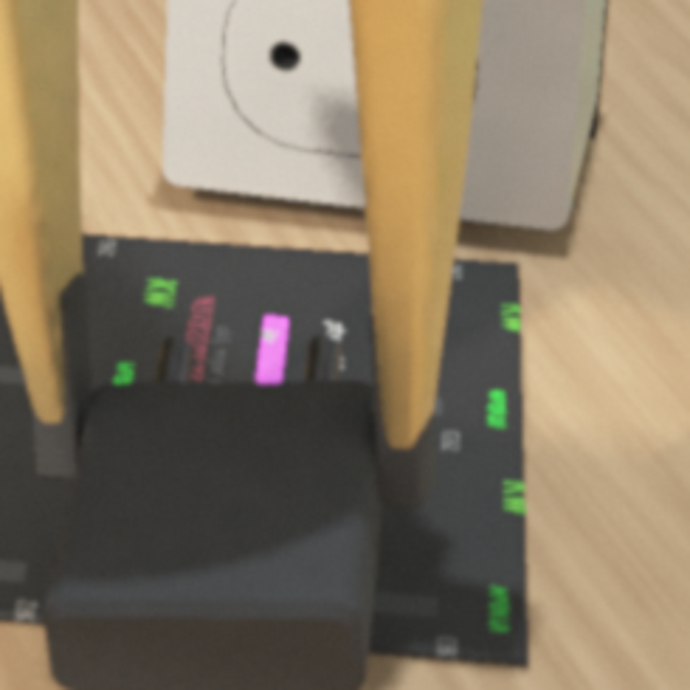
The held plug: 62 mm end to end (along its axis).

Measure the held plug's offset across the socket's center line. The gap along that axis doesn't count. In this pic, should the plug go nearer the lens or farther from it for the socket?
Nearer
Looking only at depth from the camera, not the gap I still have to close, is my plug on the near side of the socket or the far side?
It's on the far side.
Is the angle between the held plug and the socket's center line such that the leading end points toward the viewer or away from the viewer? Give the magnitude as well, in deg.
4° toward
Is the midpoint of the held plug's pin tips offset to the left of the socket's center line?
No
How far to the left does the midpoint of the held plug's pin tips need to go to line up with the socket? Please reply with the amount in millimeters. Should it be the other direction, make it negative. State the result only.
+2
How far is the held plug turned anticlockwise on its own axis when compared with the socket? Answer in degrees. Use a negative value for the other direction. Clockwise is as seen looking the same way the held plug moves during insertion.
+6
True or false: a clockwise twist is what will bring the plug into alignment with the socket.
True
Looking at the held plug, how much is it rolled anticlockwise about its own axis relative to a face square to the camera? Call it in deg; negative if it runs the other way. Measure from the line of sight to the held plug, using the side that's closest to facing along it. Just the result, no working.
+12
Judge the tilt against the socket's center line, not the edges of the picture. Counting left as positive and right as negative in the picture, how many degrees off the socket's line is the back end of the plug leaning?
-7°
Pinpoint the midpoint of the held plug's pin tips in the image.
(250, 347)
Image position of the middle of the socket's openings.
(348, 63)
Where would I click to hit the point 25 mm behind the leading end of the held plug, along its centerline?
(232, 461)
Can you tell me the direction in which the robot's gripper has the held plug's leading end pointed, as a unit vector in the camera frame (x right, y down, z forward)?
[0.19, -0.48, 0.86]
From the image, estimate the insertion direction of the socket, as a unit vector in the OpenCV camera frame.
[0.29, -0.37, 0.88]
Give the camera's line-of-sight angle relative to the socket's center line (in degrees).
24
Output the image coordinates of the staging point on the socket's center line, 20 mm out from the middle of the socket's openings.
(326, 116)
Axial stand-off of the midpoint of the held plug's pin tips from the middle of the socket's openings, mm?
79 mm
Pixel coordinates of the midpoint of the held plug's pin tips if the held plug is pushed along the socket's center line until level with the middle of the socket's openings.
(349, 106)
